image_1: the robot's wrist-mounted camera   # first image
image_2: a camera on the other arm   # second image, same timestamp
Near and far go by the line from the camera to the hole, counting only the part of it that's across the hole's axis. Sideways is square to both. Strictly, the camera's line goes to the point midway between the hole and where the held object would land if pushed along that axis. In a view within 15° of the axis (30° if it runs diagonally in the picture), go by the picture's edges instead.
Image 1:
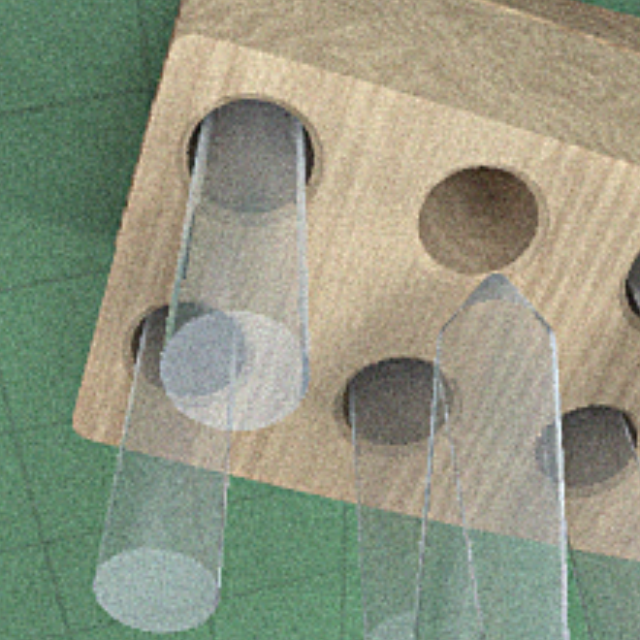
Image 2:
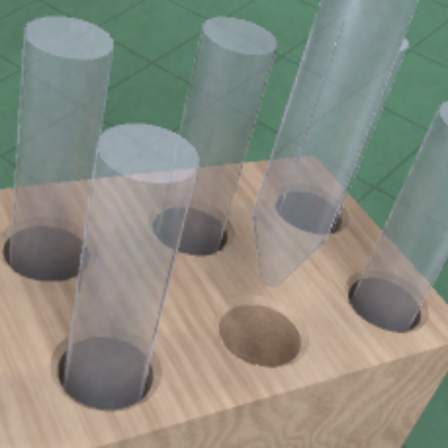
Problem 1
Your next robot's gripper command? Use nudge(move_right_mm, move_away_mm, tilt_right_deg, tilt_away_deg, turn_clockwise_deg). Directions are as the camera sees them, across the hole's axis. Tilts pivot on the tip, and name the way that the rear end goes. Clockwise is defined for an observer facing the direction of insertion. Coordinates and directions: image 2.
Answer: nudge(2.2, -0.6, 0, -10, 0)
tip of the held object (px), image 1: [496, 284]
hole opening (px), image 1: [480, 226]
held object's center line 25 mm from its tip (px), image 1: [496, 388]
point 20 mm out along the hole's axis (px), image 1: [498, 288]
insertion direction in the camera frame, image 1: [0.05, -0.49, 0.87]
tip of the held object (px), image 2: [269, 281]
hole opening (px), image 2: [262, 330]
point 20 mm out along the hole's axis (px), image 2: [283, 271]
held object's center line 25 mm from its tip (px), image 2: [302, 190]
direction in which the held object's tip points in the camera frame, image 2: [-0.28, 0.82, 0.49]
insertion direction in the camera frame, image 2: [-0.25, 0.73, 0.63]
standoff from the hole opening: 15.2 mm
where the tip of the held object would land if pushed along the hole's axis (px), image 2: [254, 325]
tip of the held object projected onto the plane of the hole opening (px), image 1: [482, 237]
